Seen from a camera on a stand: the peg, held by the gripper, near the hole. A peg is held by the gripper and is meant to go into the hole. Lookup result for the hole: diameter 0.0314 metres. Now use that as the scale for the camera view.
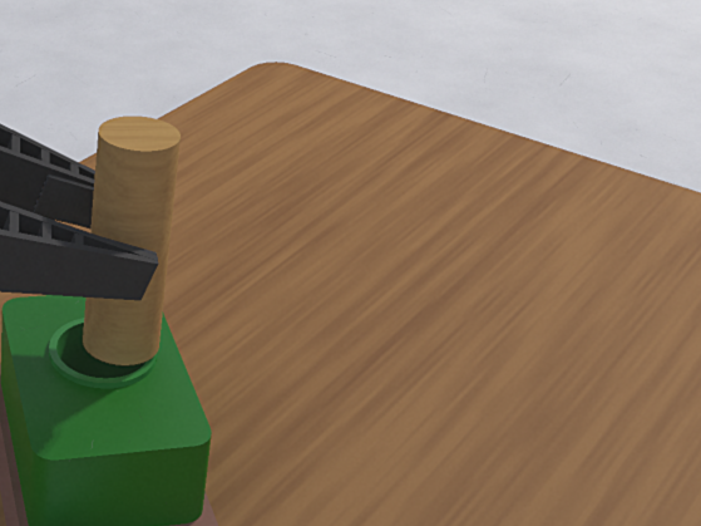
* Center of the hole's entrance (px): (103, 348)
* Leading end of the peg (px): (121, 342)
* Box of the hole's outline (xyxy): [56, 320, 149, 378]
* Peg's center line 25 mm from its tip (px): (126, 278)
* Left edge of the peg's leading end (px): (82, 338)
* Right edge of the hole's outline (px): (149, 351)
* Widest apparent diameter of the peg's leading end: 76 px
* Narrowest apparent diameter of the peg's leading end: 44 px
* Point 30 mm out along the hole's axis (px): (108, 273)
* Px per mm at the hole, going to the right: 3.0
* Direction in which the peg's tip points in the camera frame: [-0.07, 0.92, 0.39]
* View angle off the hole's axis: 53°
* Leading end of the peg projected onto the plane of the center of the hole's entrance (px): (120, 347)
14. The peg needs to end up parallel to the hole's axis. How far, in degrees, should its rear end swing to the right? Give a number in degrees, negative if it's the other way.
-1
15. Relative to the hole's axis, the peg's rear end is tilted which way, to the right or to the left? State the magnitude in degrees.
1° right
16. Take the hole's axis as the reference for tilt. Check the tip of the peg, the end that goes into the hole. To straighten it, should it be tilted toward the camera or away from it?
Away from it
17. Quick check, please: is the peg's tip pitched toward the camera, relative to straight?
Yes
